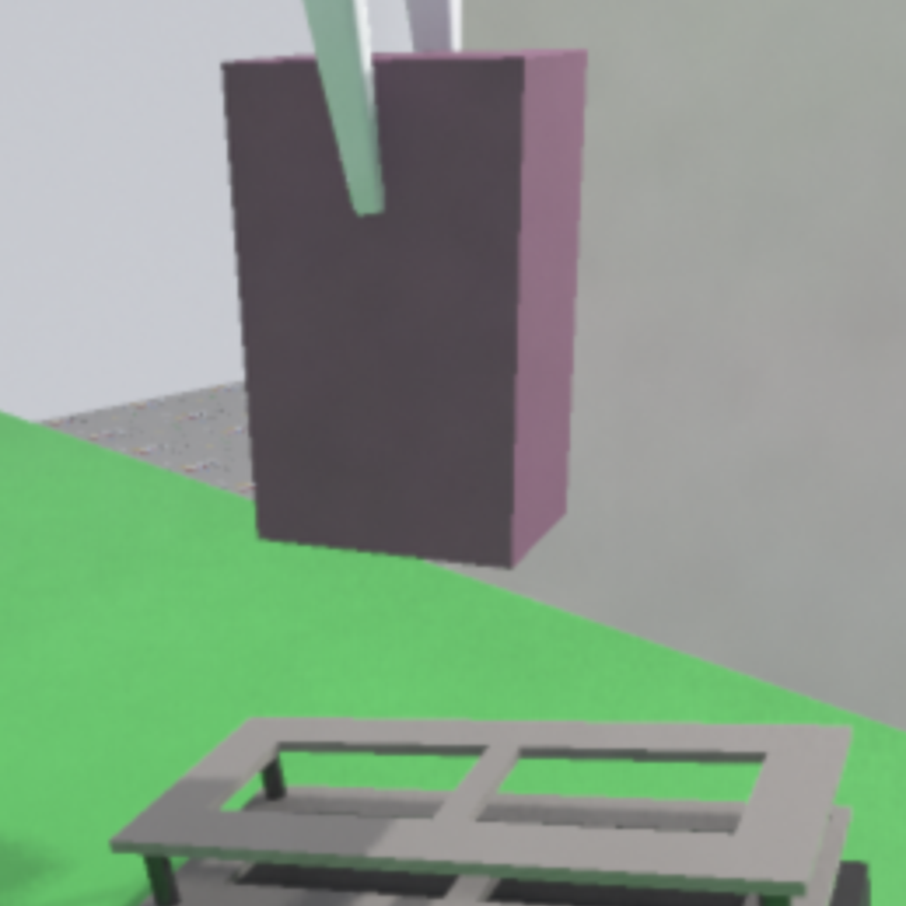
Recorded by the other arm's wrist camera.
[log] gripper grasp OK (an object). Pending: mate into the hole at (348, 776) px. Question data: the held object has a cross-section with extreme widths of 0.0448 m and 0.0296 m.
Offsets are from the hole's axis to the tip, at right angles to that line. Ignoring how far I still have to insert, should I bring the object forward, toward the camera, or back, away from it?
I should bring it back.
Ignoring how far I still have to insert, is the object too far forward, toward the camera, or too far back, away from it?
It's too far forward.
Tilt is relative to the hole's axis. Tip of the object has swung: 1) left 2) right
1
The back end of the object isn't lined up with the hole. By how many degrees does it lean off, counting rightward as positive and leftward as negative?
+7.1°
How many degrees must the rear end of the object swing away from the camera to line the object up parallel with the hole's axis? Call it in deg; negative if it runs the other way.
4.2
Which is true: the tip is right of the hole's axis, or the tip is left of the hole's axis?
Right
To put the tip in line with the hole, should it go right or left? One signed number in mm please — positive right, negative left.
-18.9
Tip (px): (414, 527)
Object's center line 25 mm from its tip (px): (412, 374)
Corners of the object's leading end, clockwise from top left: (257, 540), (331, 490), (566, 514), (511, 570)
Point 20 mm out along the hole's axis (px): (330, 678)
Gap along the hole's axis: 46.4 mm
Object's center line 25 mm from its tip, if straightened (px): (392, 374)
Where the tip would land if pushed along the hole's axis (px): (449, 774)
